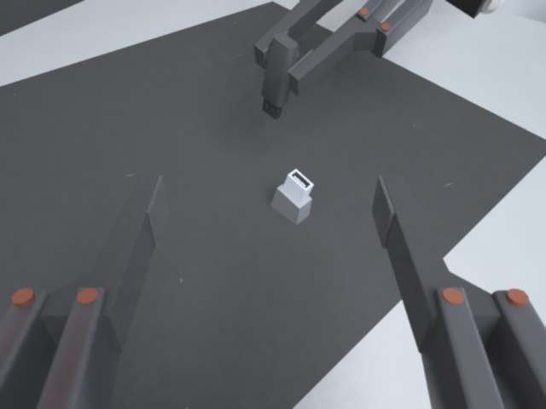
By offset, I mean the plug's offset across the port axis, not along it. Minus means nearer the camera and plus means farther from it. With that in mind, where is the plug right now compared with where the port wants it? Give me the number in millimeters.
+27.6 mm

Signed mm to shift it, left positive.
-31.6 mm

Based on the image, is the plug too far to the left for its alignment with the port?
Yes

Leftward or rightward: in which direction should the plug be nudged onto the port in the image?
Rightward

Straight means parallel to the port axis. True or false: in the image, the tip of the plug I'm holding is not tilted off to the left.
True

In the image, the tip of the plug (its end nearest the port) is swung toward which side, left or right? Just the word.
right

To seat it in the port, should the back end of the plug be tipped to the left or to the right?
right
